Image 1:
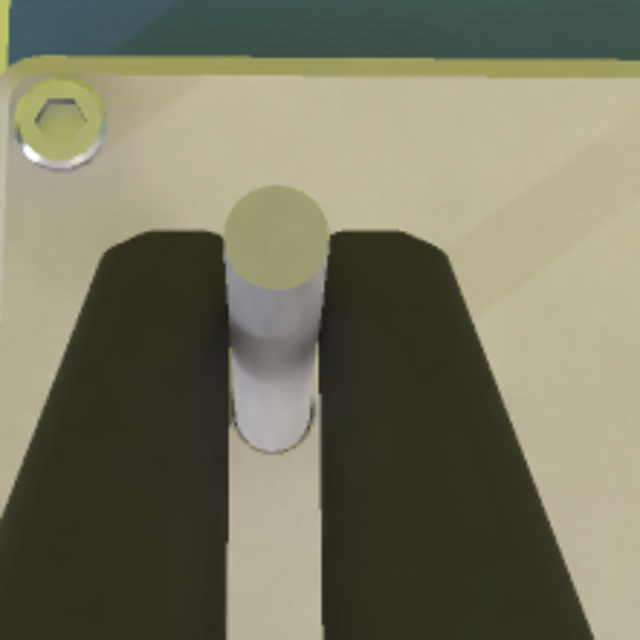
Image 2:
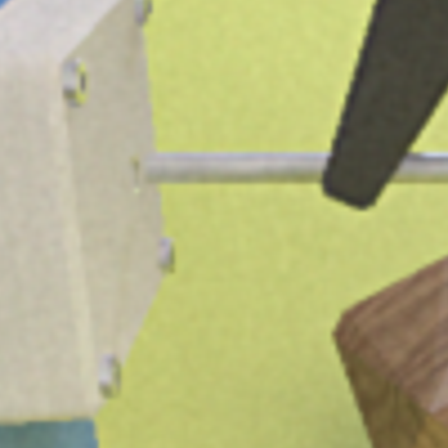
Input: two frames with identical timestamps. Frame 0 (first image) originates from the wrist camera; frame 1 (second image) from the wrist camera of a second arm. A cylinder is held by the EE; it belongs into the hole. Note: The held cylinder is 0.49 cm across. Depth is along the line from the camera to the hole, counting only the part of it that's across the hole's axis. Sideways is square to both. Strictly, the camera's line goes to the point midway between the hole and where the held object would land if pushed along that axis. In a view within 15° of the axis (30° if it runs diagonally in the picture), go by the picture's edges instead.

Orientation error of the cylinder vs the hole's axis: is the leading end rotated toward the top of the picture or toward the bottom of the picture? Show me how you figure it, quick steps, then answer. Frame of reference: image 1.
Leading end at [272, 413]
50 mm back along its center line: [276, 260]
If it were straight, that would be at [271, 300]
The difference has a component of 40.2 px toward the top of the picture
At about 20.74 px/mm, that's 40.2 / 20.74 = 1.9 mm
Its rear end leans asin(1.9 / 50) = 2° that way, so its leading end points toward the bottom of the picture
So: down

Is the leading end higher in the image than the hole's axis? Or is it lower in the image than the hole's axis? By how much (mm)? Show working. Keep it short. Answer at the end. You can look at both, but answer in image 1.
Leading end at [272, 413], hole at [272, 408]
Gap along the axis ≈ 2.0 mm
Pushed straight in, it lands at [272, 417]
Its miss has a component of 9.0 px toward the bottom of the picture
Scale that way ≈ 15.07 px/mm
Offset = 9.0 / 15.07 = 0.6 mm
So: 0.6 mm lower

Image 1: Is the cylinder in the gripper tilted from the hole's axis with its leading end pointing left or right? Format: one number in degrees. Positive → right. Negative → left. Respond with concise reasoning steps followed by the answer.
Leading end at [272, 413]
50 mm back along its center line: [276, 260]
If it were straight, that would be at [271, 300]
The difference has a component of 4.3 px right
At about 20.8 px/mm, that's 4.3 / 20.8 = 0.2 mm
Its rear end leans asin(0.2 / 50) = 0° that way
So: 0
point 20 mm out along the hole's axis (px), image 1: [272, 371]
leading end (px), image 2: [147, 168]
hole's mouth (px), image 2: [135, 173]
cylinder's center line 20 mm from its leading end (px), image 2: [275, 167]
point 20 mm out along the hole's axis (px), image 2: [262, 166]
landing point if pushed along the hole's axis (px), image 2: [135, 169]
